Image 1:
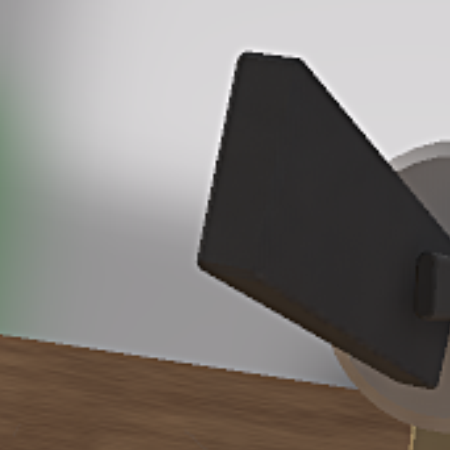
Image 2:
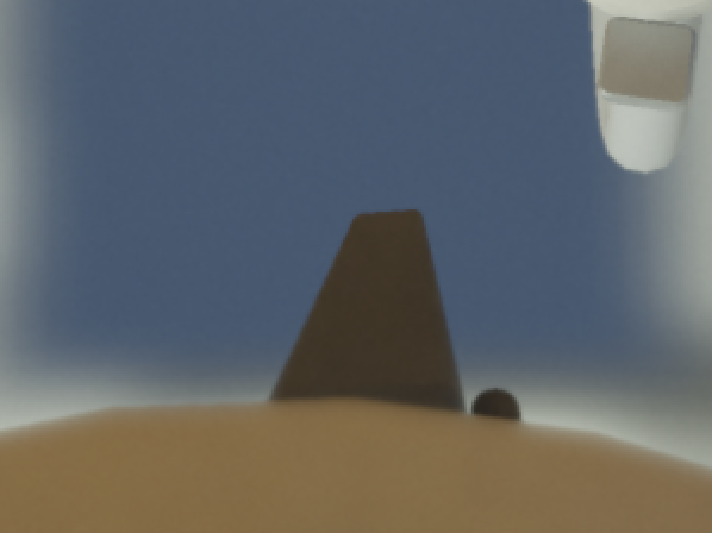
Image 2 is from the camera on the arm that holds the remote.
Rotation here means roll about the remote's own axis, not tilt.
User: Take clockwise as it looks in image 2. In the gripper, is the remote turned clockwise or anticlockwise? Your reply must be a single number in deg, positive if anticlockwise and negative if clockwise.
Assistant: 7
